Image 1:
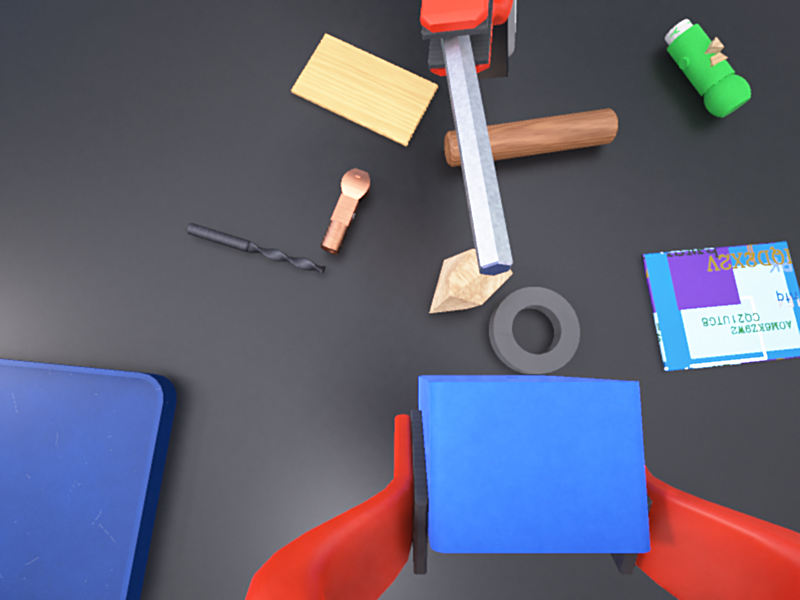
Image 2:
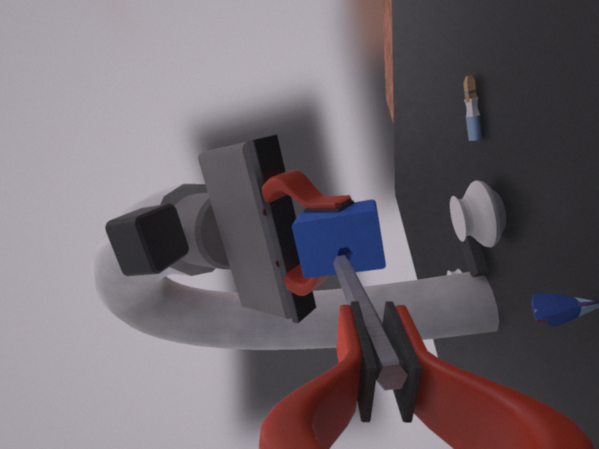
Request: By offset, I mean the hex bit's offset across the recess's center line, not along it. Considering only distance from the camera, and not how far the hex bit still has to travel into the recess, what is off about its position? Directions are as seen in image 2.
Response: It is too close to the camera

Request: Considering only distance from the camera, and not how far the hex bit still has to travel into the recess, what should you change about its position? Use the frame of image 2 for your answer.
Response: Move it farther from the camera

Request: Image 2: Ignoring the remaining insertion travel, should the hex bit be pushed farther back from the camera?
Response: Yes.

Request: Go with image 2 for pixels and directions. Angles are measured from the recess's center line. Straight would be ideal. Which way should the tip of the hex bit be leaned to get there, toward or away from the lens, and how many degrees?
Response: Toward the lens, 8°

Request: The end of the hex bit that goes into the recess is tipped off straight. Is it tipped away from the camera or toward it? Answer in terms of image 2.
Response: away

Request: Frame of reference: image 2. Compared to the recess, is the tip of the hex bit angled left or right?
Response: Left.

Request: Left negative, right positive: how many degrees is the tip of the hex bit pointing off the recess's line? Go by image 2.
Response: -9°

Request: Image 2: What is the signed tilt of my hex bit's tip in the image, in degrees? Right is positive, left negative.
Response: -9°

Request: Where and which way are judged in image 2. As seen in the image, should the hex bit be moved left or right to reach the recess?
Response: Right
